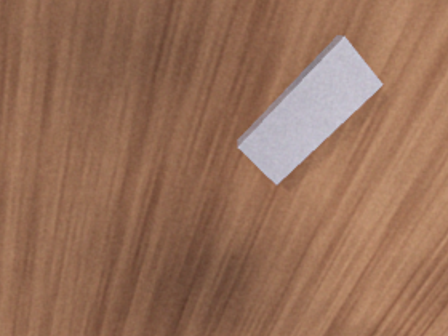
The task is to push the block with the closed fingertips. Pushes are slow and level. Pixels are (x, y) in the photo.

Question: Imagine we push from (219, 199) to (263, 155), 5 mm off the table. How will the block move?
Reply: It slides along with almost no turn.
